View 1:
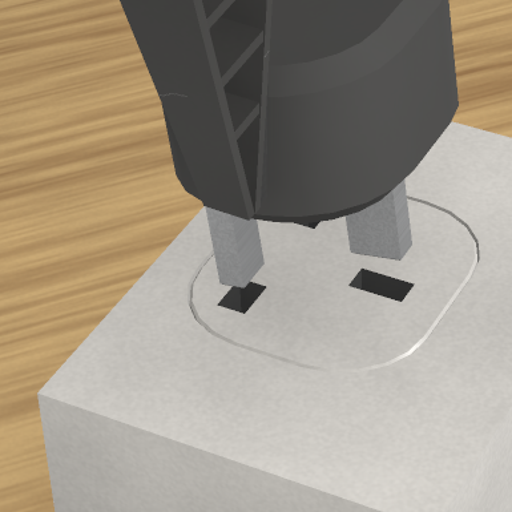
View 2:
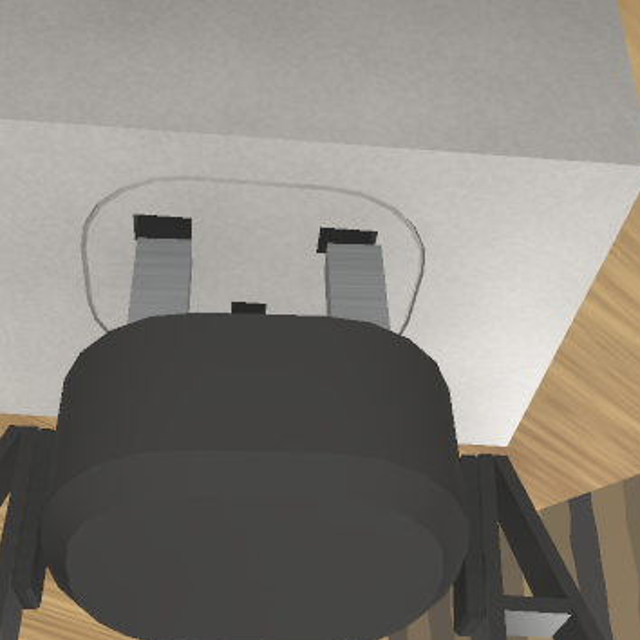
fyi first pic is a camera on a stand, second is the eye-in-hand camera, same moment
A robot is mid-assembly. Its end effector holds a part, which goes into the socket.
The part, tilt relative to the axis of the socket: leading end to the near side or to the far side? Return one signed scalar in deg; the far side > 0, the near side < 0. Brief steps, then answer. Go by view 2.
If it were straight, the part would be seen about 52° from end-on
It's seen about 44° from end-on
Its rear end leans 52 - 44 = 8° to the near side, so its leading end points to the far side
So: +8
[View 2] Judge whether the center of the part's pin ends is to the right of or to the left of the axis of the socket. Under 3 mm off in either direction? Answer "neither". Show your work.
Leading end at [256, 310], socket at [250, 286]
Gap along the axis ≈ 4.1 mm
Pushed straight in, it lands at [257, 284]
Its miss has a component of 6.9 px right
Scale that way ≈ 7.88 px/mm
Offset = 6.9 / 7.88 = 0.9 mm
So: neither
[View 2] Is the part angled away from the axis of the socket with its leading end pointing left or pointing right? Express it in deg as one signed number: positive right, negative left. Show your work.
Leading end at [256, 310]
30 mm back along its center line: [254, 507]
If it were straight, that would be at [244, 527]
The difference has a component of 8.6 px right
At about 9.26 px/mm, that's 8.6 / 9.26 = 0.9 mm
Its rear end leans asin(0.9 / 30) = 2° that way, so its leading end points left
So: -2
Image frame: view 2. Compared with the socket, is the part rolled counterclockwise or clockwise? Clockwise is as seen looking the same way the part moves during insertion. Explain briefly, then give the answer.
Across its leading end, its midline runs from [142, 307] to [369, 313]
Matched to the socket, that would run from [142, 305] to [369, 316]
So it's rolled about 2° counterclockwise
So: counterclockwise
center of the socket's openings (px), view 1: [335, 270]
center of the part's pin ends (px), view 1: [334, 244]
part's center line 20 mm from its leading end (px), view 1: [316, 122]
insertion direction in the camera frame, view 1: [0.01, 0.71, 0.71]
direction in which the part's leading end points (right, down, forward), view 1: [0.12, 0.76, 0.64]
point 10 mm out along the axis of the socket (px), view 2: [247, 350]
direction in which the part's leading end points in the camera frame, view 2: [0.01, -0.77, 0.63]
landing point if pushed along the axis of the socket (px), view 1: [335, 266]
